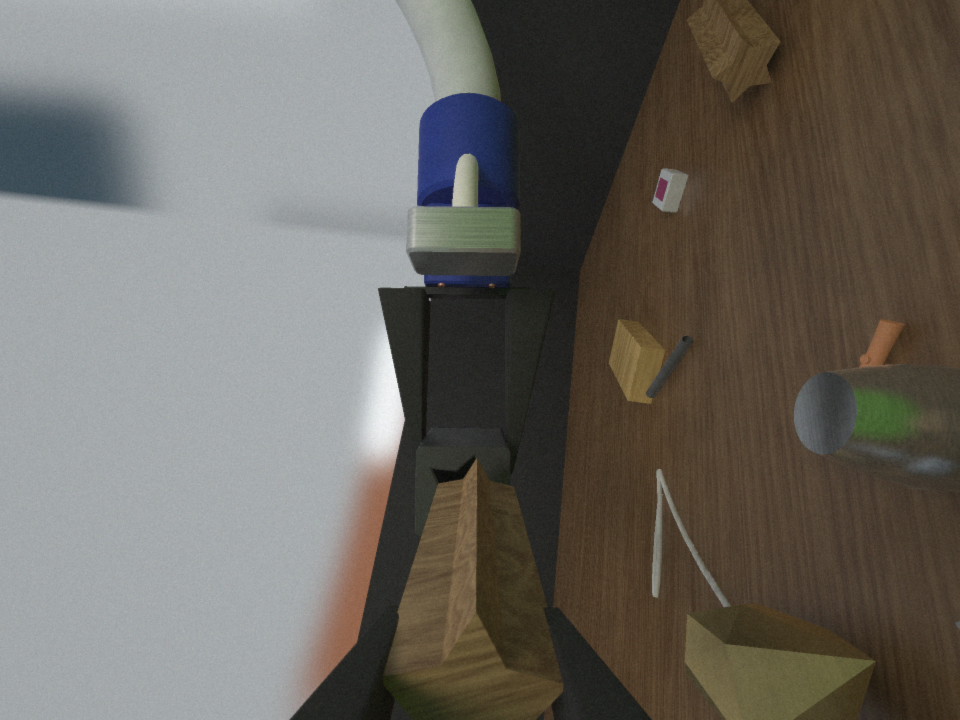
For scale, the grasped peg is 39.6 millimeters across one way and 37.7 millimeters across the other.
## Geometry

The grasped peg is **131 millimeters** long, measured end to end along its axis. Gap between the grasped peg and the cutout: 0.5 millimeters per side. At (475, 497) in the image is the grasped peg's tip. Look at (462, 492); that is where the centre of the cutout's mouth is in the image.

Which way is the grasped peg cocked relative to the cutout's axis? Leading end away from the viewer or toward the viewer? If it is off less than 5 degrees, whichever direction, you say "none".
none
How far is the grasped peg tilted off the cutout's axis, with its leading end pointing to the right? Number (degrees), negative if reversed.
0
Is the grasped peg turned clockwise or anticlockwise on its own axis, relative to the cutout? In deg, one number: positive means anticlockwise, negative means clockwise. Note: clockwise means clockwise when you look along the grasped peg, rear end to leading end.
16
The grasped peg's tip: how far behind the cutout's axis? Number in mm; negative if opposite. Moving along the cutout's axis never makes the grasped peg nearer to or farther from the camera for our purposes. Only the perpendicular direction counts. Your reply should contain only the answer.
-4.8
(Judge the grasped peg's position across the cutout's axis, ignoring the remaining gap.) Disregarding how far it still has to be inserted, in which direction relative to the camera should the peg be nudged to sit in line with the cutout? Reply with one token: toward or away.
away
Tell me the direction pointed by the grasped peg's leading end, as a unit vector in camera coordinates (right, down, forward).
[0.00, -0.01, 1.00]
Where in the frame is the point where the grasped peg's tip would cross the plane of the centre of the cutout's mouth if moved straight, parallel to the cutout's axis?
(475, 484)
